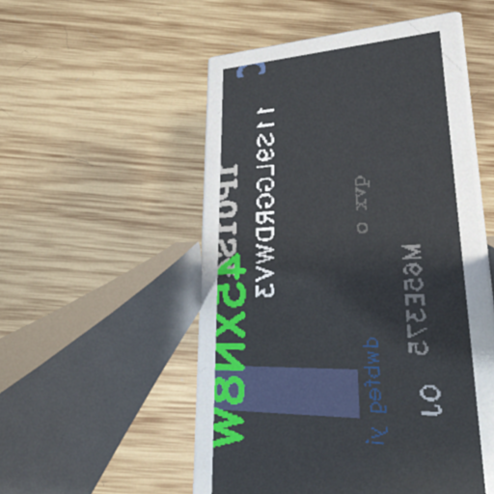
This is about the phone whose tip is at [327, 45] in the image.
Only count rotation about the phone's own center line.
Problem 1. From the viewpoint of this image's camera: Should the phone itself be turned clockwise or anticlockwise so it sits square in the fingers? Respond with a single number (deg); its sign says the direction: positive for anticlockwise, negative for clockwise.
-15
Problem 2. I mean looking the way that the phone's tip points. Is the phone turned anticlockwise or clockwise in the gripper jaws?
anticlockwise
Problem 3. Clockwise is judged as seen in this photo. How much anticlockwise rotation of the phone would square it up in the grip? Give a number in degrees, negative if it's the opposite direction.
-15
